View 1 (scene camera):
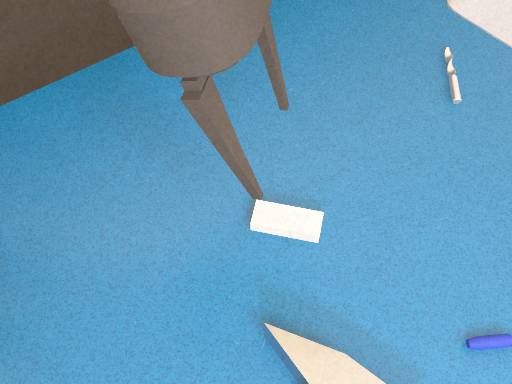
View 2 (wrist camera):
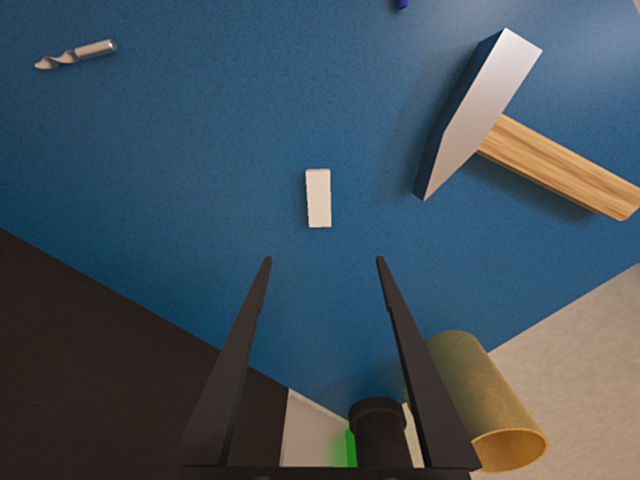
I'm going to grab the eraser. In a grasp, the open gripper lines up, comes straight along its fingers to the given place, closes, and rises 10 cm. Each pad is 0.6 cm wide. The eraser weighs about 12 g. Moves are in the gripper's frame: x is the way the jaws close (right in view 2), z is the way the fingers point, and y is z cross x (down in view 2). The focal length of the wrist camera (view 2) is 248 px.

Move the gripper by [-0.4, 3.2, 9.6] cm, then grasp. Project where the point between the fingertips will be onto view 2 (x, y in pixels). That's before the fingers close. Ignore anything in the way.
[319, 215]

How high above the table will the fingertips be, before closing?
0.3 cm

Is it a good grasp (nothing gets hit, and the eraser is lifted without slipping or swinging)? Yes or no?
Yes

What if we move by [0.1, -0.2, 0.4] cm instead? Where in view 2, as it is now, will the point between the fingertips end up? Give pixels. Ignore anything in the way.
[325, 252]

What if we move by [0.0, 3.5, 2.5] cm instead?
[323, 268]

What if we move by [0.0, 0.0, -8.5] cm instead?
[324, 412]

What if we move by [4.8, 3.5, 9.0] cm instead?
[370, 221]
